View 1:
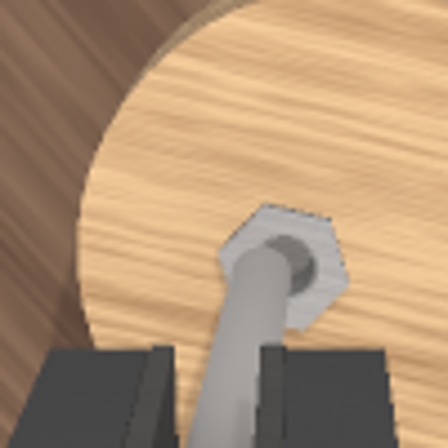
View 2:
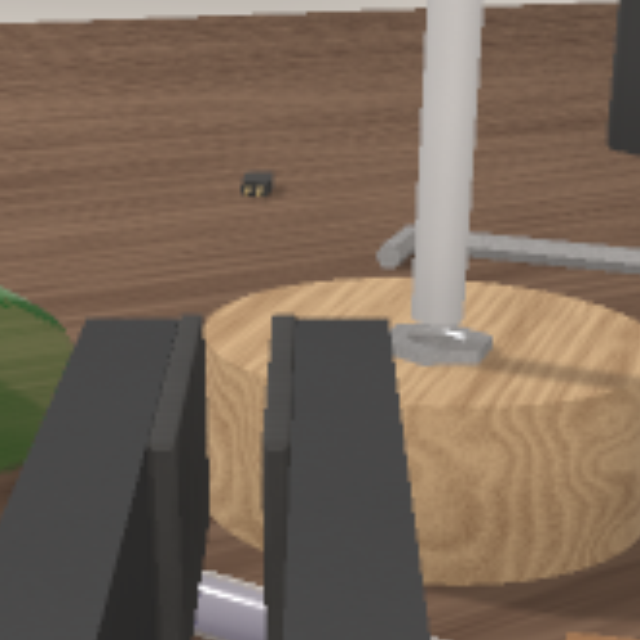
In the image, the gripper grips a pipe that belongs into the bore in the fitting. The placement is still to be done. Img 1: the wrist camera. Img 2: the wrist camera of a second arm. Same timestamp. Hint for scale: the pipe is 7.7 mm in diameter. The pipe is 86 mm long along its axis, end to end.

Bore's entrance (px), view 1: (283,269)
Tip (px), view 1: (262,275)
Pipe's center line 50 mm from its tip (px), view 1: (236,400)
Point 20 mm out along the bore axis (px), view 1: (282,311)
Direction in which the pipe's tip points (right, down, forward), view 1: [0.02, -0.37, 0.93]
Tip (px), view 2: (437,317)
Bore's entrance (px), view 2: (436,337)
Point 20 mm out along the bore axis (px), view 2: (444,206)
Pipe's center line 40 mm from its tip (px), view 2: (452,44)
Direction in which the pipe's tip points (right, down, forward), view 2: [-0.03, 0.93, 0.37]
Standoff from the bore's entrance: 4 mm
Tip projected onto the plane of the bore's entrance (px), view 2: (435,342)
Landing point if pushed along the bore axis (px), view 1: (262,268)

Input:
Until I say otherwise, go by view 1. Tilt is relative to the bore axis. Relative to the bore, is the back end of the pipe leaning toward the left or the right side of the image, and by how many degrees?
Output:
Toward the left side, 2 degrees

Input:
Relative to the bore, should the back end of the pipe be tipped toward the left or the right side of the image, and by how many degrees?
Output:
Toward the right side, 2 degrees

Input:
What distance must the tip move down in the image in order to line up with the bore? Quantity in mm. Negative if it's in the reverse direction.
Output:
0
